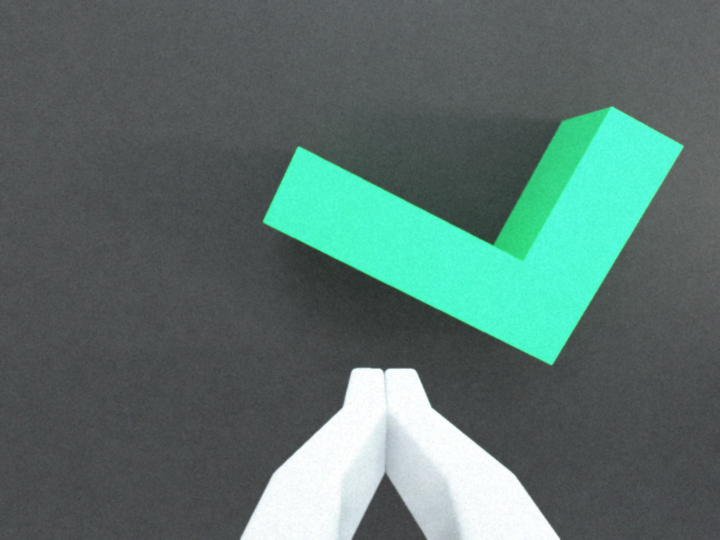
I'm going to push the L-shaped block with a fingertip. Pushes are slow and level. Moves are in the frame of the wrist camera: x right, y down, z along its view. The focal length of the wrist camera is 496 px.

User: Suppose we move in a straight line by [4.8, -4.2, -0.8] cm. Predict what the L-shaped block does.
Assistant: It slides, and turns counterclockwise by about 30° (seen from above).

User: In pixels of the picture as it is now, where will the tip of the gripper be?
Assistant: [552, 262]

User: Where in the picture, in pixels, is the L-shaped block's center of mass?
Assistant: [473, 235]

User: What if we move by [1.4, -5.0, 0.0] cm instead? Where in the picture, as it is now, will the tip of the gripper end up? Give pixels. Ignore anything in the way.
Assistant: [429, 234]

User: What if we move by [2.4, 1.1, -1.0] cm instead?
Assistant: [472, 451]
